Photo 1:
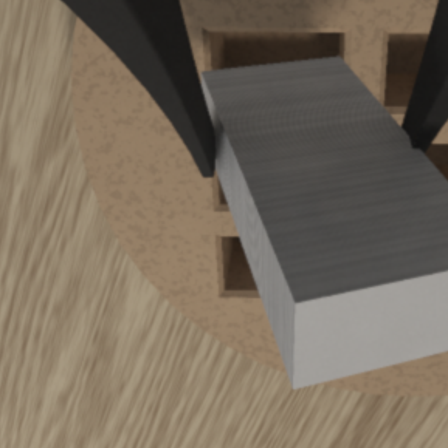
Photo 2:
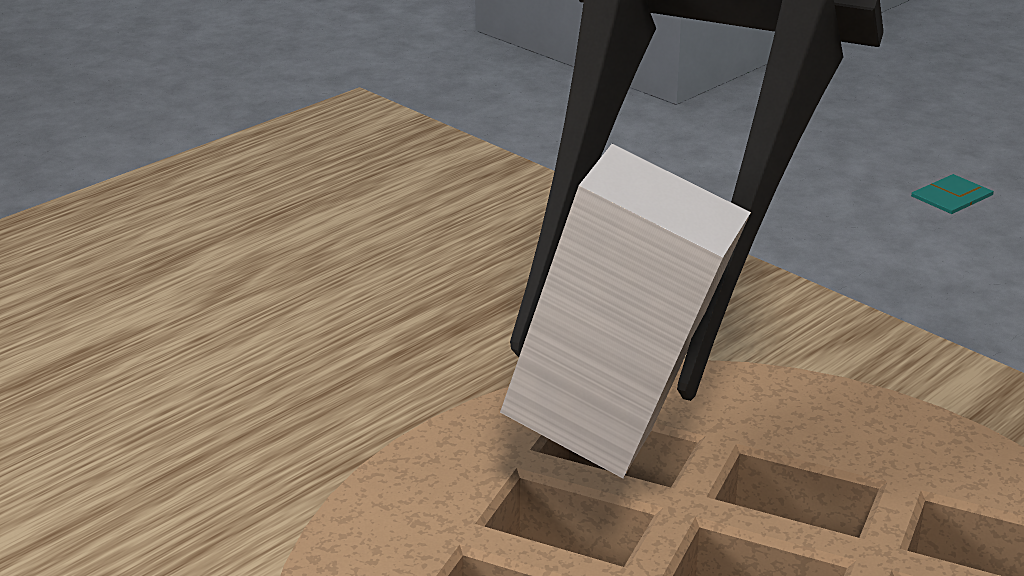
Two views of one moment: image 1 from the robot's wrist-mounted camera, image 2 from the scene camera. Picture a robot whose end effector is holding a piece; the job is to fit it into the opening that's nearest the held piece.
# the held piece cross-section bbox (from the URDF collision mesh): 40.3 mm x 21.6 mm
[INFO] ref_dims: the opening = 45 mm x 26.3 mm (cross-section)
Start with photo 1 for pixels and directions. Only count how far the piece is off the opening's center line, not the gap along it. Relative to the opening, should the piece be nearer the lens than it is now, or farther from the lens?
Farther
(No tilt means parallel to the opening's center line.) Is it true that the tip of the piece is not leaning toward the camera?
No
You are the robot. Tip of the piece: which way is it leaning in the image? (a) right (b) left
b
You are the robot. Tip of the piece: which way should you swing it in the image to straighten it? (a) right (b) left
a
